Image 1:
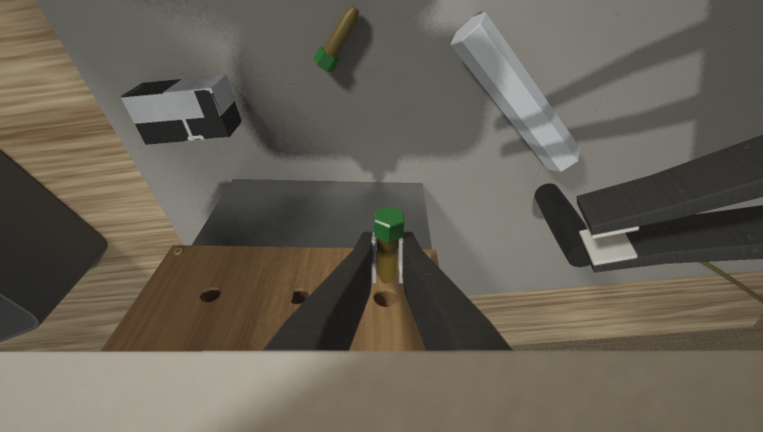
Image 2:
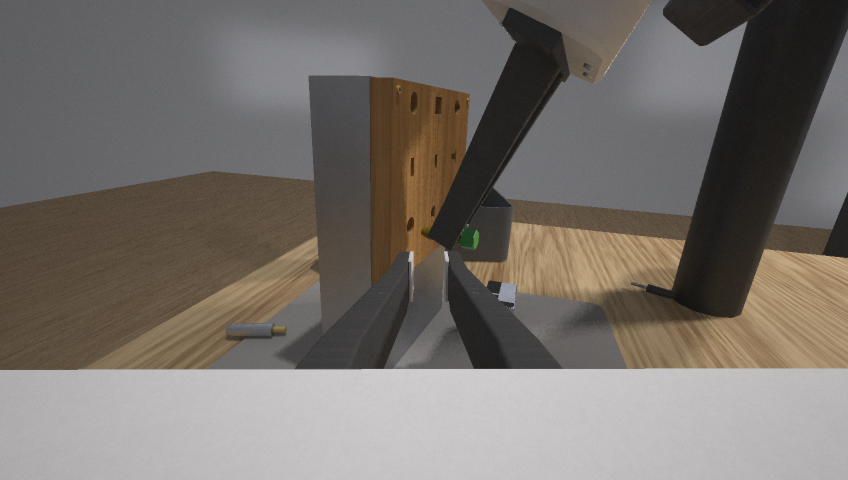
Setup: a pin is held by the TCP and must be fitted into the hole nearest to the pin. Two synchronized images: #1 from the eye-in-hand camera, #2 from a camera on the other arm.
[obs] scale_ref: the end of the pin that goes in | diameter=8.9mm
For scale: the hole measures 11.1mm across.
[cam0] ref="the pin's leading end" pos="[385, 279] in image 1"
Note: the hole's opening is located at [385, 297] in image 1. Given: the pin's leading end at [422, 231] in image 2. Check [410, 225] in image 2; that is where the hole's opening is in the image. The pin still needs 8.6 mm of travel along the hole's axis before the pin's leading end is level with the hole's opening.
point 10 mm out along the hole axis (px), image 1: [386, 282]
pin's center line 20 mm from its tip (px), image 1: [387, 246]
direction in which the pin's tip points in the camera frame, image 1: [-0.04, 0.79, 0.61]
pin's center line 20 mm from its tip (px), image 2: [451, 236]
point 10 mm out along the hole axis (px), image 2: [424, 227]
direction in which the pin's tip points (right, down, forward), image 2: [-0.92, -0.15, 0.37]
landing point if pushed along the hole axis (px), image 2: [410, 229]
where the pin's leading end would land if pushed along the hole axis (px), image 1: [385, 292]
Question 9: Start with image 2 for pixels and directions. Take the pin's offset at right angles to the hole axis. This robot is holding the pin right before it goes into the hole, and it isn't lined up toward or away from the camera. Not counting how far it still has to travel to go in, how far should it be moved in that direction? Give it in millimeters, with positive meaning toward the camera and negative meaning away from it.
+1 mm
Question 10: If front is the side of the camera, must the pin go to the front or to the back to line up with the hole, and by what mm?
To the front, 1 mm.
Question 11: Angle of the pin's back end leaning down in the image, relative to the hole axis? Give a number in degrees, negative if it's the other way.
-0.6
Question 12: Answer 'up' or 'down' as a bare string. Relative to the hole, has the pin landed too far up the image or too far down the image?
down
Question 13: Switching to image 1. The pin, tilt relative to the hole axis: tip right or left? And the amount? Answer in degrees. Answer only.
0.8° left
